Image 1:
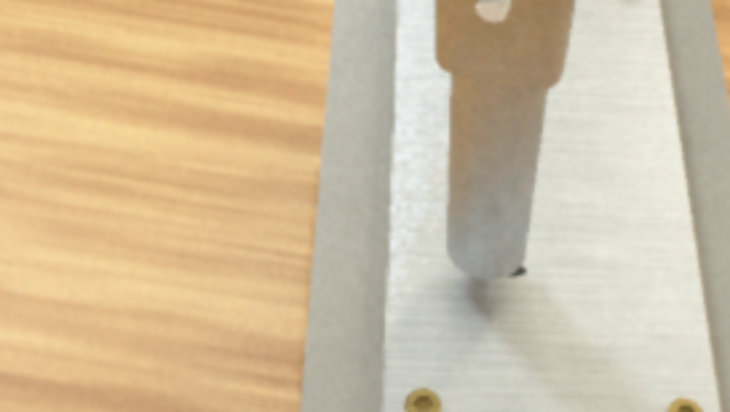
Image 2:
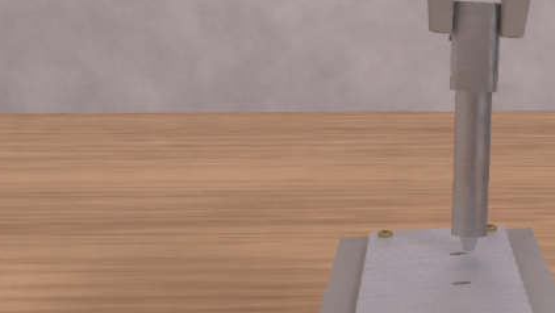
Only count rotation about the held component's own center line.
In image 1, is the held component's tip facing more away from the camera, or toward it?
Away

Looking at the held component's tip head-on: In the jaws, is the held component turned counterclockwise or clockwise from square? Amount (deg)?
13° counterclockwise
